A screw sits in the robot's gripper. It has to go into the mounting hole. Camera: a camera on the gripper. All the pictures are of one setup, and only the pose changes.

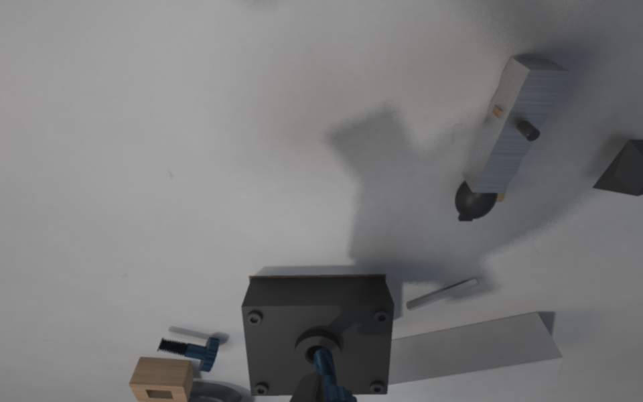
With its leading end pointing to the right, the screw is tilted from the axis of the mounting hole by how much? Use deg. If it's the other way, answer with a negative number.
-4

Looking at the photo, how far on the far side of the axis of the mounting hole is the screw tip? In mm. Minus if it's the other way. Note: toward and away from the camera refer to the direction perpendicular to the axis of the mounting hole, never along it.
-4.1

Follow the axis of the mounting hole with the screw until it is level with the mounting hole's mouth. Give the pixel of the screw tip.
[322, 347]

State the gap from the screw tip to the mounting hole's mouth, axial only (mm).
4.6

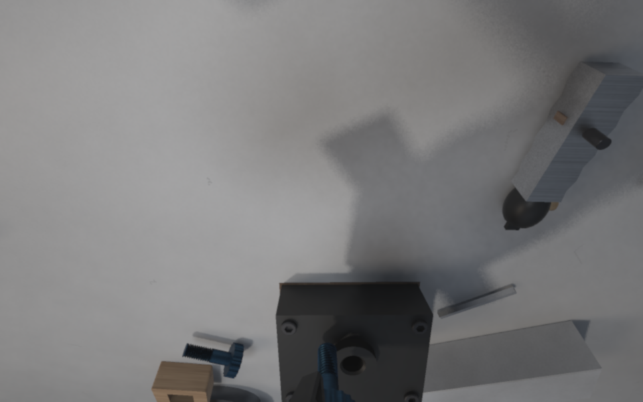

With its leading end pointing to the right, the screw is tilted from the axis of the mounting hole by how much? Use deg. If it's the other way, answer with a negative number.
0

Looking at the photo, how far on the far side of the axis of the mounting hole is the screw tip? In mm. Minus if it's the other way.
-9.7

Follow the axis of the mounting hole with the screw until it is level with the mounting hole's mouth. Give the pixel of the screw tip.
[327, 349]

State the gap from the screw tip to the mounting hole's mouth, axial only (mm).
0.2
